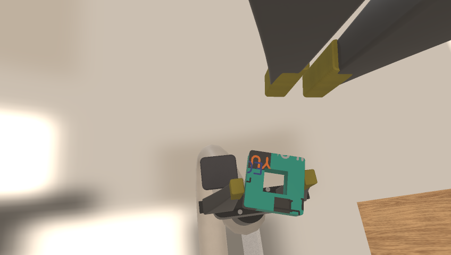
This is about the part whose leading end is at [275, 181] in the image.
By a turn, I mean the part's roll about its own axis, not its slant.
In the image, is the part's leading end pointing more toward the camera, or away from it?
toward
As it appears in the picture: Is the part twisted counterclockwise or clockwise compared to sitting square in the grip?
clockwise
